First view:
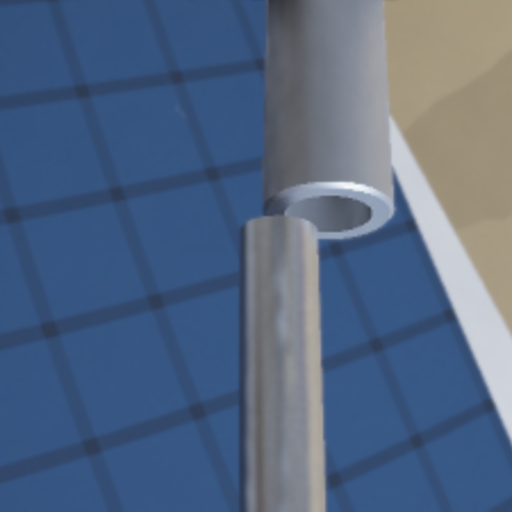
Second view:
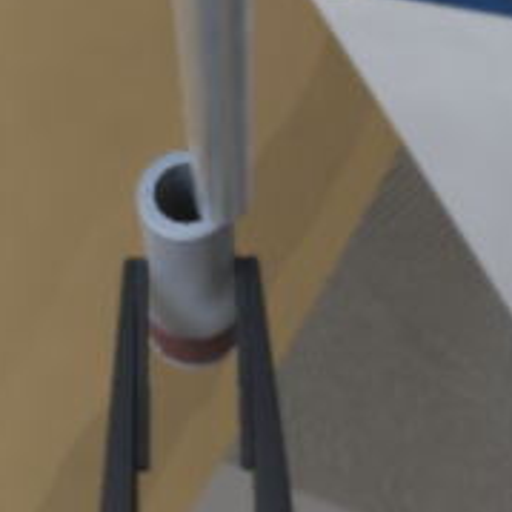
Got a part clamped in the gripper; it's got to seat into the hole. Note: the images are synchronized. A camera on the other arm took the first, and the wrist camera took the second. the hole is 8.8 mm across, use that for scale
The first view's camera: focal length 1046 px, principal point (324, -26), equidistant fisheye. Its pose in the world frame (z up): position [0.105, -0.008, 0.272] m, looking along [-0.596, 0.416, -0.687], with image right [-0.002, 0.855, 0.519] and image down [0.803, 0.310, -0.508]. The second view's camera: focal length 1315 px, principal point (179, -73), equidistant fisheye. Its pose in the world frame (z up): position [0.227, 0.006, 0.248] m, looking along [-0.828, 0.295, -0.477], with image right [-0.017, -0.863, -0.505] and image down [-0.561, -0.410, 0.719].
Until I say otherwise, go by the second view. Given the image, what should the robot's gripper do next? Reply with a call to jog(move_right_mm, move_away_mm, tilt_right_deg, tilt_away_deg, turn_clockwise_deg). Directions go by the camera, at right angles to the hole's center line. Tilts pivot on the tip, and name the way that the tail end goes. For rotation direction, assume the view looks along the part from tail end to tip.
jog(-4.9, 2.0, 1, 0, 0)
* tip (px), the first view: (278, 231)
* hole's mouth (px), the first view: (328, 214)
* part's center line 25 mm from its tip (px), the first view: (281, 485)
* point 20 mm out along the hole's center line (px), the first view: (331, 408)
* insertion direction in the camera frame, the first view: [-0.01, -0.79, 0.62]
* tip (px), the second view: (222, 198)
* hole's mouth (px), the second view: (185, 193)
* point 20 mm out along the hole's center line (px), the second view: (181, 134)
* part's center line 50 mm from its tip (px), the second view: (213, 17)
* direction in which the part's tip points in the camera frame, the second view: [0.05, 0.54, 0.84]
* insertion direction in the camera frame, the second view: [0.03, 0.54, 0.84]
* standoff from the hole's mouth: 2.6 mm
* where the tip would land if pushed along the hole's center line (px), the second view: (222, 205)
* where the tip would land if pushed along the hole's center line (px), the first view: (278, 207)
